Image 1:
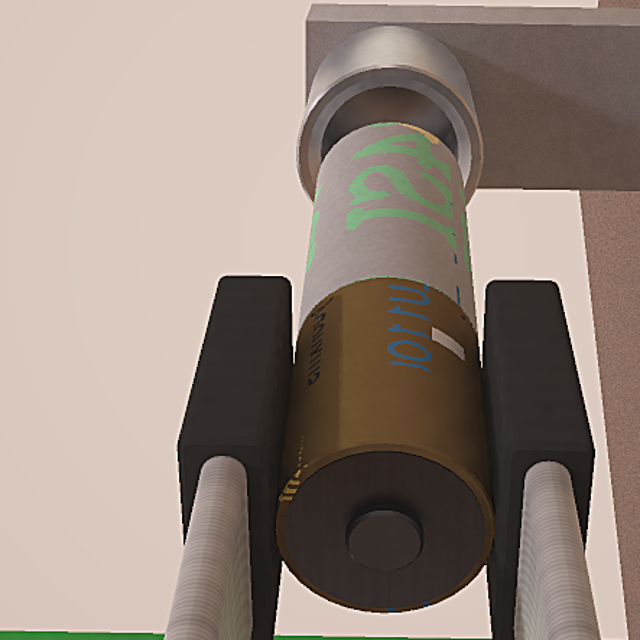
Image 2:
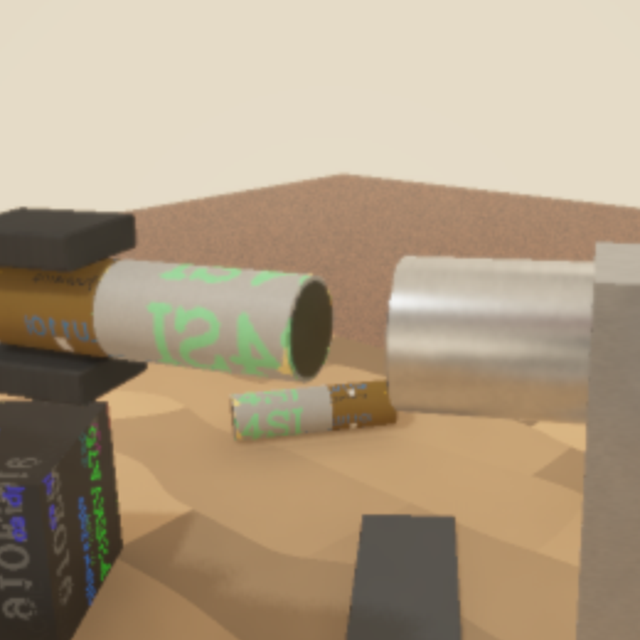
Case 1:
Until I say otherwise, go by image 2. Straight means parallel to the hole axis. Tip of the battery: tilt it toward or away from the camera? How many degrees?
Away, 9°

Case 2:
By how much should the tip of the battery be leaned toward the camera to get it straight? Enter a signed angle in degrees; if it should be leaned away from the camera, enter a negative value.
-9°

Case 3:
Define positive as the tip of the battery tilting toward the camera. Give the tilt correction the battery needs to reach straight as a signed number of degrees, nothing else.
-9

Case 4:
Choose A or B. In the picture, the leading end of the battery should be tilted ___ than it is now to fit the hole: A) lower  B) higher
B
